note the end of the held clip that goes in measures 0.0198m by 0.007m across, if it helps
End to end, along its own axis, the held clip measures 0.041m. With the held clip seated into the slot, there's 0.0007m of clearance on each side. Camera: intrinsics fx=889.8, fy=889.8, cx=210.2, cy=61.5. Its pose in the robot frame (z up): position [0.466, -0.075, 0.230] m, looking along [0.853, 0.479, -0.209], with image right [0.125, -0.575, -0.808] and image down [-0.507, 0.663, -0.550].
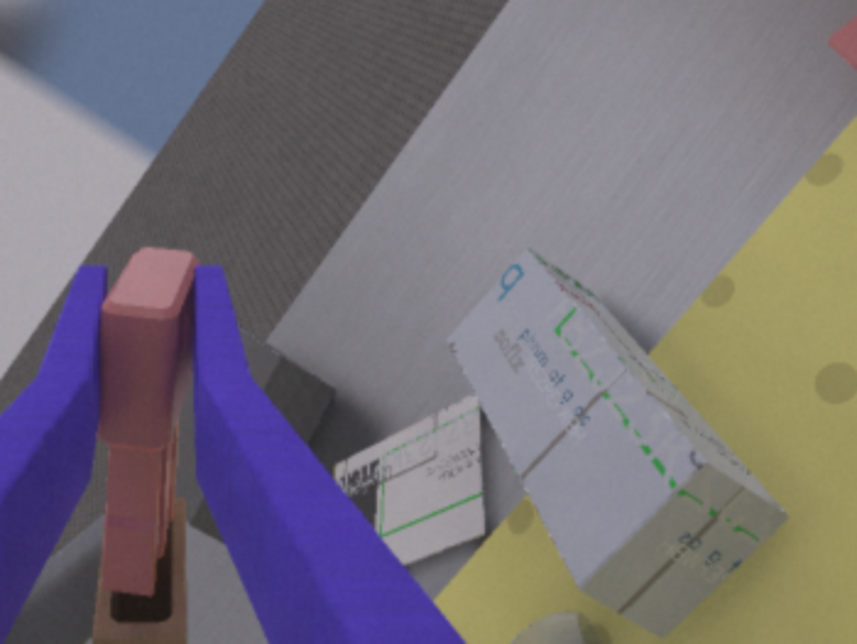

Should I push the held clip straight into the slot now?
Not yet. Swing the held clip's tail end 2° left and 7° towards the camera, pivoting on its tip. Turn it 10° counterclockwise, as seen from its tail end. Move the held clip 1 mm towards the camera. Then push it straight in.
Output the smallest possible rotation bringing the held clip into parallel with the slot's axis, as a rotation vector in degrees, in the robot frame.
[-1, -5, -6]
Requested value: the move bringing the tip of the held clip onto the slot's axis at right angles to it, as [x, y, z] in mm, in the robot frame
[-0.4, -0.4, -0.4]
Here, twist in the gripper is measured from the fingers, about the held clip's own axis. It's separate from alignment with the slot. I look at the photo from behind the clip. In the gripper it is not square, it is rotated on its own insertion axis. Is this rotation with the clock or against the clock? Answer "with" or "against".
with
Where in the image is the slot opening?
(143, 559)
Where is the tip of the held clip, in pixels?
(140, 548)
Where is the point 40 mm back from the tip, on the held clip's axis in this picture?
(154, 283)
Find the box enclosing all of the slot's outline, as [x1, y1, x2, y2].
[108, 505, 173, 623]
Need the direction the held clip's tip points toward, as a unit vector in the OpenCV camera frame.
[-0.06, 0.99, 0.13]
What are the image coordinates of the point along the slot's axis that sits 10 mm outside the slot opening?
(143, 500)
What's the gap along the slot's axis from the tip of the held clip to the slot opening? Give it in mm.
1 mm
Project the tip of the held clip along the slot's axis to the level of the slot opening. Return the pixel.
(140, 556)
